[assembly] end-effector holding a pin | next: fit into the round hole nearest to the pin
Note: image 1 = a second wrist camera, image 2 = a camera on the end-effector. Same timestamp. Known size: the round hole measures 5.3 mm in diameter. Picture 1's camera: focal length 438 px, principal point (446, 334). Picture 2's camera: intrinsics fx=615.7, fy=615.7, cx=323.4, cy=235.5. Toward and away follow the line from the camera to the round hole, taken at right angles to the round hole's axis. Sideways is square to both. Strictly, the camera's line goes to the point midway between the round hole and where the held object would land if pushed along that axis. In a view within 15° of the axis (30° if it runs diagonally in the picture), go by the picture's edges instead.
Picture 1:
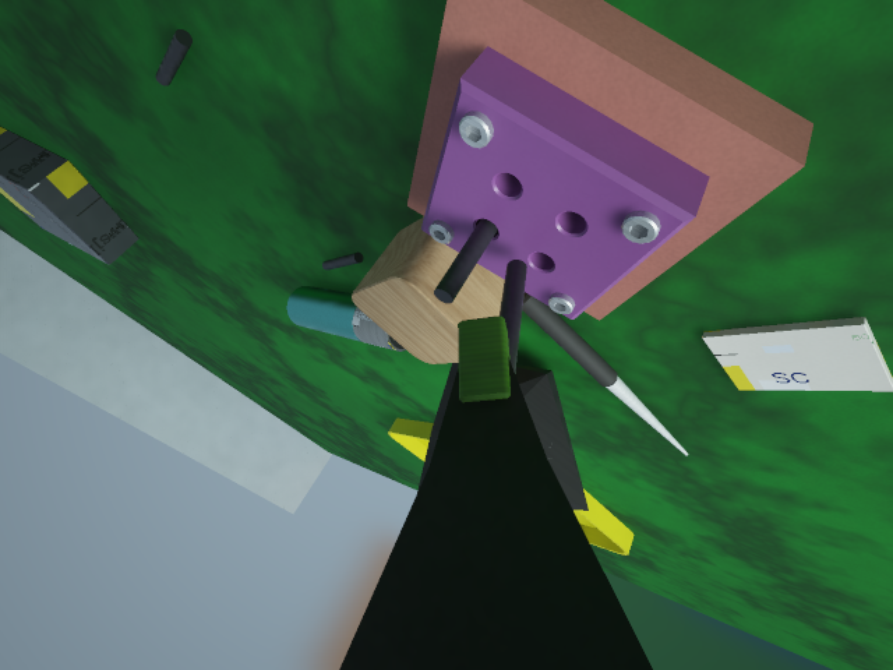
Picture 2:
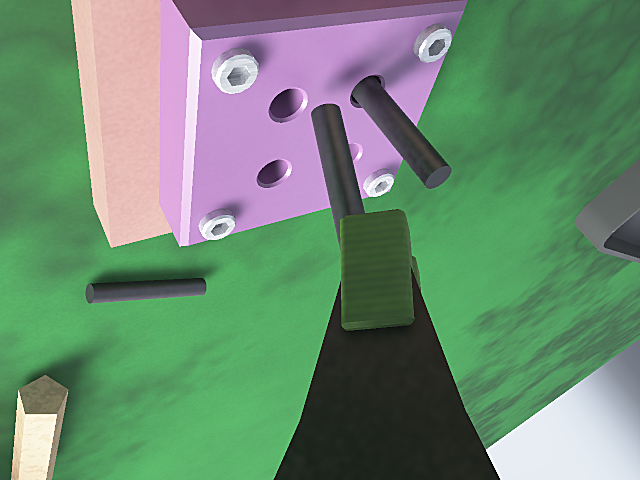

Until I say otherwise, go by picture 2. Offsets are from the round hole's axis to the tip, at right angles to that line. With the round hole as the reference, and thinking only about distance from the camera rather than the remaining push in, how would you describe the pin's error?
Further from the camera than the target
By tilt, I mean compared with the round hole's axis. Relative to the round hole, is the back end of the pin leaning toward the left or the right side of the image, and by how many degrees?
Toward the left side, 20 degrees
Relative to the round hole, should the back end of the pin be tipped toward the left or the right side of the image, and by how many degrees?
Toward the right side, 20 degrees
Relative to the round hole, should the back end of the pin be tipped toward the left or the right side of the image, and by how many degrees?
Toward the right side, 20 degrees
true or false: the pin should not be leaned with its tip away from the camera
false
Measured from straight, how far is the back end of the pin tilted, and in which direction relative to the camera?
4°, away from the camera
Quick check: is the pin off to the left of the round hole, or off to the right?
It's off to the right.
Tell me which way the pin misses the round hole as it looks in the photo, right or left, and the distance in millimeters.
Right, 3.7 millimeters
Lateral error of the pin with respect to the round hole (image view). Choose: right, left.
Right
